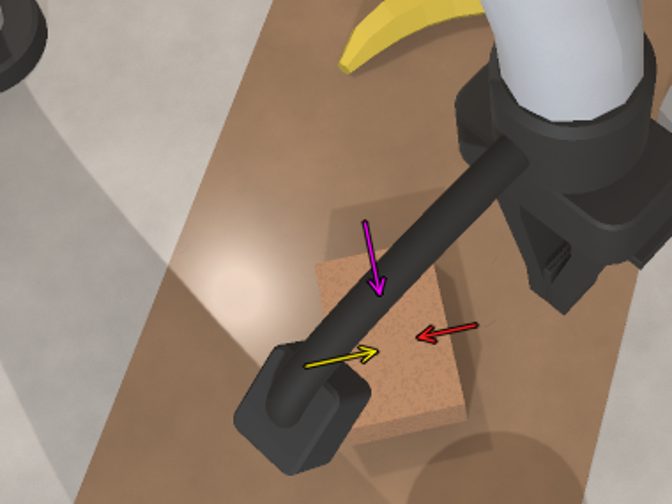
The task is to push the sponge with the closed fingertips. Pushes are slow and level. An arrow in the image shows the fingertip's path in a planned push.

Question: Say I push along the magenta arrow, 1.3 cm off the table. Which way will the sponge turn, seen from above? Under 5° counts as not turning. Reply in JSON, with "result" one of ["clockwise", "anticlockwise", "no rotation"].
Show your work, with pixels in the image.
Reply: The push goes from (364, 222) to (379, 293).
In the image, it goes mostly down.
The center of mass is at (390, 341).
The push's line passes through the center of mass.
Pushing down, through the center of mass, slides it with almost no turn.
Answer: {"result": "no rotation"}
